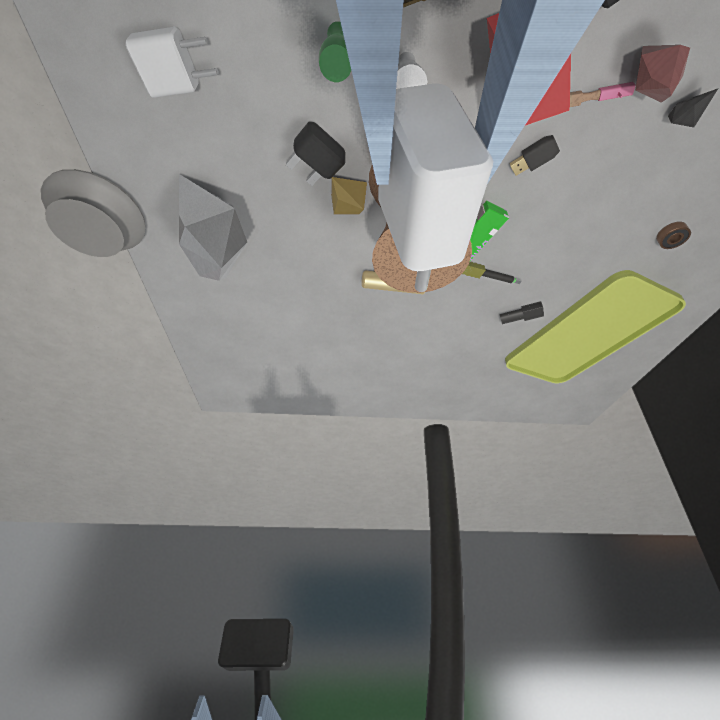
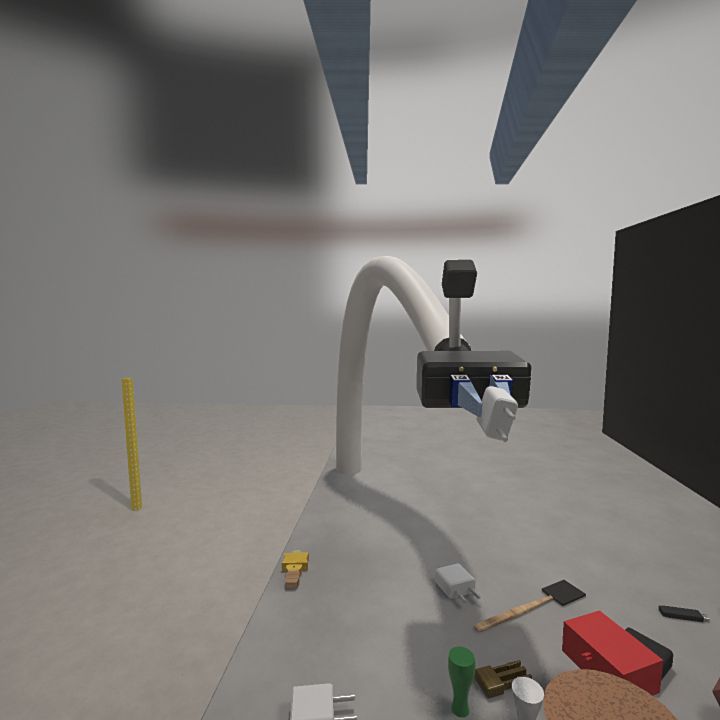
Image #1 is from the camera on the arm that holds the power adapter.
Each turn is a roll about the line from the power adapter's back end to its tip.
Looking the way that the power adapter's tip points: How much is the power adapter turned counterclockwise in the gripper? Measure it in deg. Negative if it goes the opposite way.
13
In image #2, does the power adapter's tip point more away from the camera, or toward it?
toward
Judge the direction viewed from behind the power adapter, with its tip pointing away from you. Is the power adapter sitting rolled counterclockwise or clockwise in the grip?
counterclockwise
